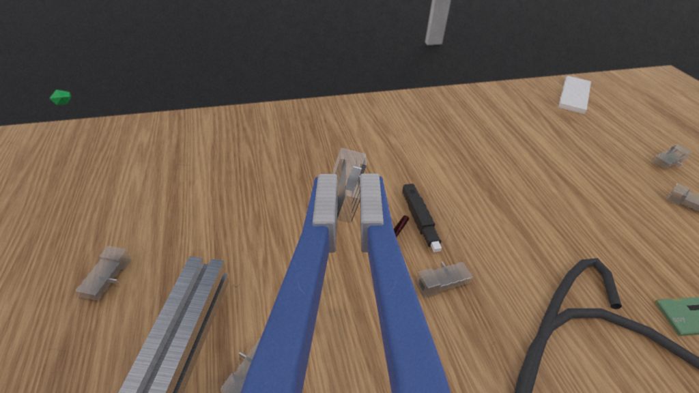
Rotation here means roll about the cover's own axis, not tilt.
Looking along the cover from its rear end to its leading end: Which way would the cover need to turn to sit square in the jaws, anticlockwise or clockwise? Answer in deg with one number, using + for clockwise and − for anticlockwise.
-17.5
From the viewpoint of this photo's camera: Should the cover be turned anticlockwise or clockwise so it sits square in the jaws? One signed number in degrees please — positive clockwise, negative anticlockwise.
-17.5
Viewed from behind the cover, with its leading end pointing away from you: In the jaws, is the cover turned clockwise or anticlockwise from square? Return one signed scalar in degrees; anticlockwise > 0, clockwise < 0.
-17.5
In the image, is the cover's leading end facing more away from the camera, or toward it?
away
